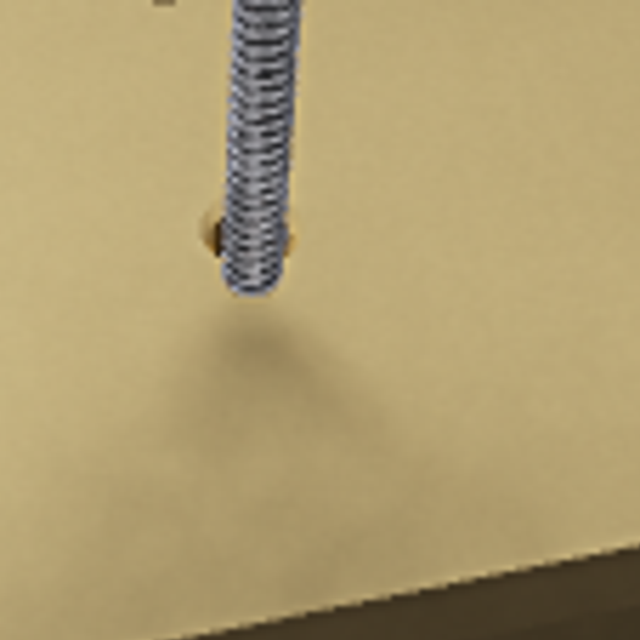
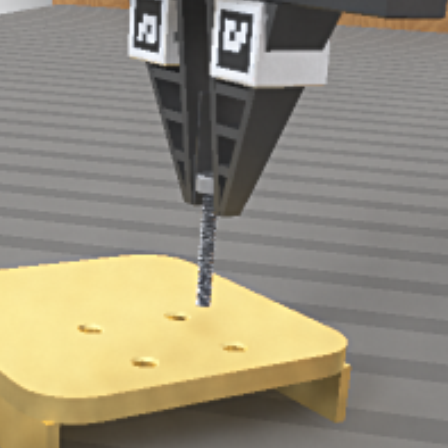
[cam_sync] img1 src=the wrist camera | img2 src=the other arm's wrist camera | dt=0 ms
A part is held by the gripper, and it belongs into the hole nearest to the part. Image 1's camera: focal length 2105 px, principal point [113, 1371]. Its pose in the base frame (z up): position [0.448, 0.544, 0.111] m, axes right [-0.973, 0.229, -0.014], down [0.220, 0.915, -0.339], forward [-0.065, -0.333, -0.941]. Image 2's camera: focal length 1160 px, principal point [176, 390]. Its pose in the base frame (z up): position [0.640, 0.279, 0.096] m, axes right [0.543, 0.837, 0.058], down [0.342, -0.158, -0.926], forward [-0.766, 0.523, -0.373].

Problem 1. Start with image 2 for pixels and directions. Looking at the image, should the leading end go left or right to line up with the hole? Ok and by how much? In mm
left, 6.3 mm
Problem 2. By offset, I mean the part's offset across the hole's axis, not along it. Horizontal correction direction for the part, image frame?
left
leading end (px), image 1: [251, 276]
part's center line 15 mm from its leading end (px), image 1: [264, 55]
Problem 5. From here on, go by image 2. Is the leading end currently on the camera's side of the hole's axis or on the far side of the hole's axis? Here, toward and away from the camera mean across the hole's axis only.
far side
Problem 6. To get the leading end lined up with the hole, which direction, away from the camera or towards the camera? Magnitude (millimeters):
towards, 2.2 mm
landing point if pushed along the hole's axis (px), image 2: [202, 314]
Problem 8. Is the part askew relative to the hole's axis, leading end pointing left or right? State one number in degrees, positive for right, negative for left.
0
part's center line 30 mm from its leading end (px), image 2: [211, 185]
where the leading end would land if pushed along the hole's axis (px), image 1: [249, 307]
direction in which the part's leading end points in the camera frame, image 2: [-0.06, 0.93, 0.37]
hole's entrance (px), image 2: [177, 316]
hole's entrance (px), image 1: [251, 227]
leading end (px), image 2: [203, 305]
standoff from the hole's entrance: 2.4 mm
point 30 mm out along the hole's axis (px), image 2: [184, 196]
